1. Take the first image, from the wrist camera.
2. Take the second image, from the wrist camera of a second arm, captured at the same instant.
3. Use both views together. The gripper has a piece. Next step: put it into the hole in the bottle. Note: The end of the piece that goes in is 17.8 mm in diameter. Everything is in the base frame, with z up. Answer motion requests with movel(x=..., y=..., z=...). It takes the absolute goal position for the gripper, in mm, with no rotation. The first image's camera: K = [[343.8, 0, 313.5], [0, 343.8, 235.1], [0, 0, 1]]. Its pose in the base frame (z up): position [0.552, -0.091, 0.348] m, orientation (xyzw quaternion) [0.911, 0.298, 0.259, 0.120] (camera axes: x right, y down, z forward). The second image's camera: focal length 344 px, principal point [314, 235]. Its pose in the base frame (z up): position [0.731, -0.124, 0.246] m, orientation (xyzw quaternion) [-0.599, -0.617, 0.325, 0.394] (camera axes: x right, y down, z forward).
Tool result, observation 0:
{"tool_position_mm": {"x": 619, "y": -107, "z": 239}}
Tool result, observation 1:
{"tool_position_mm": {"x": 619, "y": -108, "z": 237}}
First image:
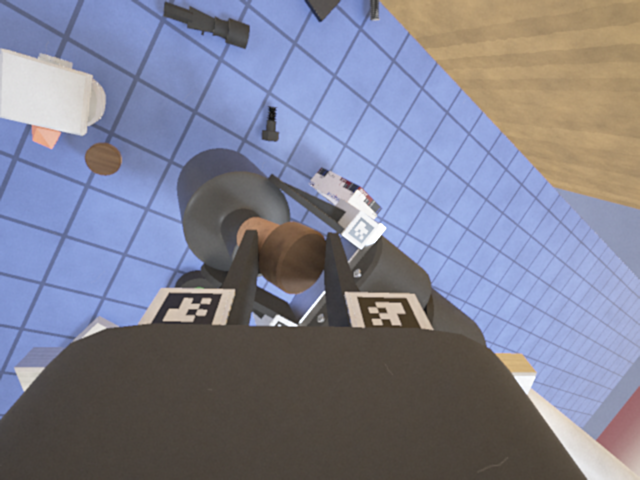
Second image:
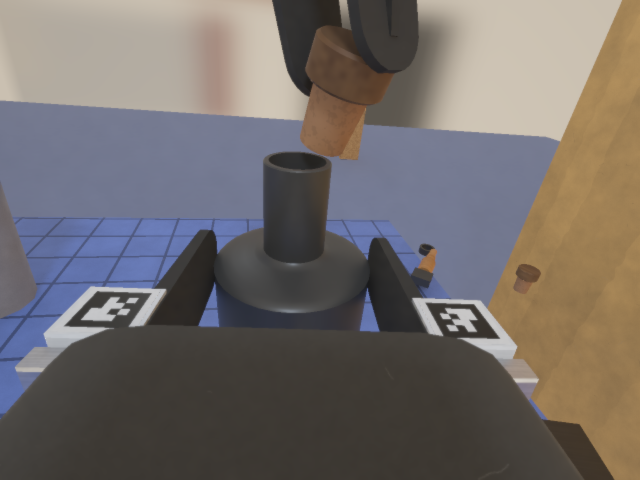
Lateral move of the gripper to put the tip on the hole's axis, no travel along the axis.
movel(x=629, y=-116, z=237)

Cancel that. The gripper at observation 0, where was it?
{"x": 619, "y": -107, "z": 239}

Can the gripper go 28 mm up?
movel(x=619, y=-108, z=265)
